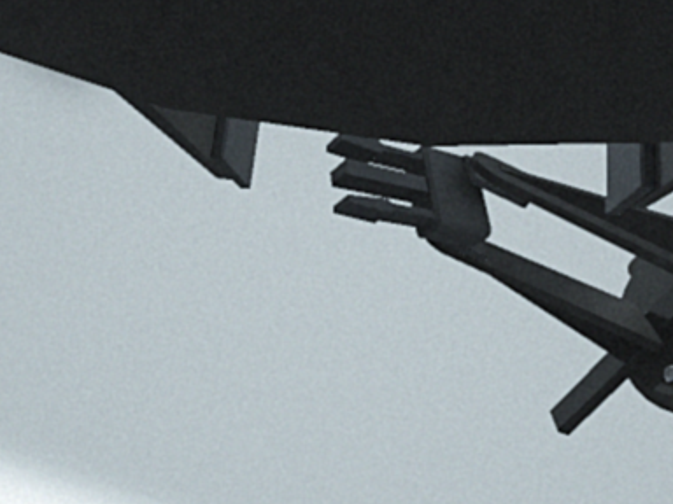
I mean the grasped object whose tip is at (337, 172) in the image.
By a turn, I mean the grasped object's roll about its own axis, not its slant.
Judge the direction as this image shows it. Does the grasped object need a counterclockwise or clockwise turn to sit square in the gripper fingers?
Counterclockwise

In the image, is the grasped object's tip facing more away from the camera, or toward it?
Toward

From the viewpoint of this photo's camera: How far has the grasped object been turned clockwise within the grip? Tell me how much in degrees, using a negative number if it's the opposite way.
27

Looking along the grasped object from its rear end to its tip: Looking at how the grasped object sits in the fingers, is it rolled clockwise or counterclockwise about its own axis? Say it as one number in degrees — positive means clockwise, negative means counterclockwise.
-27
